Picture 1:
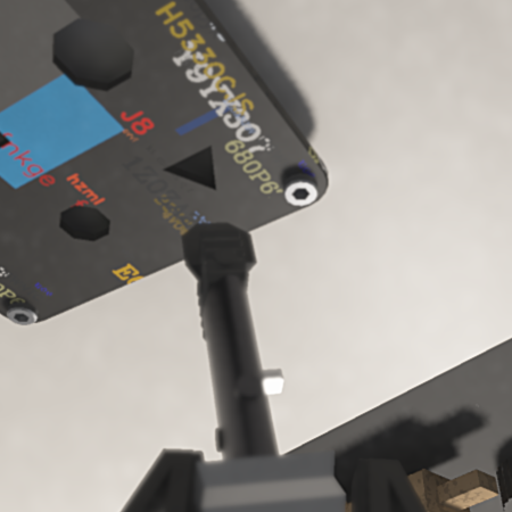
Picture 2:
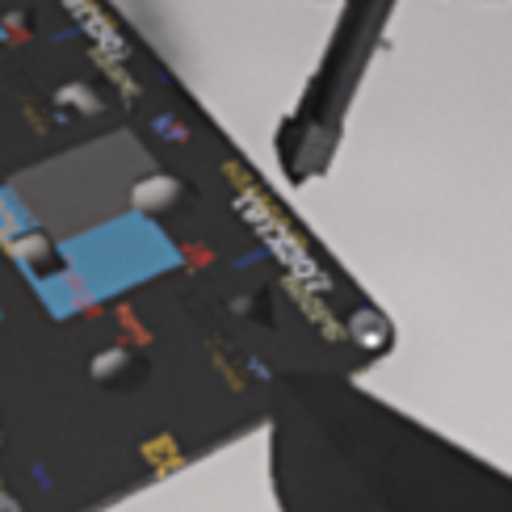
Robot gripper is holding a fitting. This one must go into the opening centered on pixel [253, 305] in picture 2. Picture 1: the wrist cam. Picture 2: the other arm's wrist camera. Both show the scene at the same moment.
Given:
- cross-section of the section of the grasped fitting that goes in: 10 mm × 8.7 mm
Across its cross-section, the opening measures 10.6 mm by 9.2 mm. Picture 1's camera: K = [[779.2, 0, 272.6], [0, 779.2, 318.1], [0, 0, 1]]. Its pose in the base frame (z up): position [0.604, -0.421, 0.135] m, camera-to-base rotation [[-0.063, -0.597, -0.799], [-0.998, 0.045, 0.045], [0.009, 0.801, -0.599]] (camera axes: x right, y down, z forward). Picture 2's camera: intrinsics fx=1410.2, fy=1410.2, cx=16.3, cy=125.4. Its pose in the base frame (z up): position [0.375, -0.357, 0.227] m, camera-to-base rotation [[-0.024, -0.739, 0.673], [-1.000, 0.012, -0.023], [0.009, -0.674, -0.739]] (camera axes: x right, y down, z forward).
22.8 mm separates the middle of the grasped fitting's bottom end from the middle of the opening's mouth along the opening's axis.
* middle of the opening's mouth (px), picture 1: [196, 169]
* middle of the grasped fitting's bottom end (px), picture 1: [211, 229]
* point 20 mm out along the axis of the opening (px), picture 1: [190, 254]
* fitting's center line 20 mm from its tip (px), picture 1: [228, 329]
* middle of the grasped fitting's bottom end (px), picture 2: [294, 179]
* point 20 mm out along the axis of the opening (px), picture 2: [270, 231]
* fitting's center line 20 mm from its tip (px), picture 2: [333, 86]
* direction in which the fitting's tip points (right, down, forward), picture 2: [-0.17, 0.72, 0.67]
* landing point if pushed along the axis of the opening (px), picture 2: [273, 264]
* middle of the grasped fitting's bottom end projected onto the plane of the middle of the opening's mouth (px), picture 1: [217, 129]
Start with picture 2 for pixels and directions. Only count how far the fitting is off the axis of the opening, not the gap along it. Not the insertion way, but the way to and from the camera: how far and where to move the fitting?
9.5 mm closer to the camera
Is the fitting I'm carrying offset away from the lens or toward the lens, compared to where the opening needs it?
It's offset away from the lens.
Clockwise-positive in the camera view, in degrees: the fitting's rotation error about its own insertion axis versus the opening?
38°
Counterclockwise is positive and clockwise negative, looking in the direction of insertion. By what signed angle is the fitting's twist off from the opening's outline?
-38°
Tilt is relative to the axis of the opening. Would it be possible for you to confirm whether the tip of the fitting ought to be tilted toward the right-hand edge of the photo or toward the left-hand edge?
It ought to be tilted toward the right-hand edge.
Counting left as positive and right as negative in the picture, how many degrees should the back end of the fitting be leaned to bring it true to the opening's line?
7°
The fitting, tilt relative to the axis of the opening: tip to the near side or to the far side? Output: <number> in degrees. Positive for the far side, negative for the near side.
-7
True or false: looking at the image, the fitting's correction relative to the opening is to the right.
False
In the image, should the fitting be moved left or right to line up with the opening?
Left
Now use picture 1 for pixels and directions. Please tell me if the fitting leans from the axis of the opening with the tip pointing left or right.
left
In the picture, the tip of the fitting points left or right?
left
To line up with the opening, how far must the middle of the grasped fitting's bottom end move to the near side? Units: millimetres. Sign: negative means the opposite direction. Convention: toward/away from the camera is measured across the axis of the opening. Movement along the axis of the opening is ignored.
-9.1
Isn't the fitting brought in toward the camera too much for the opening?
Yes
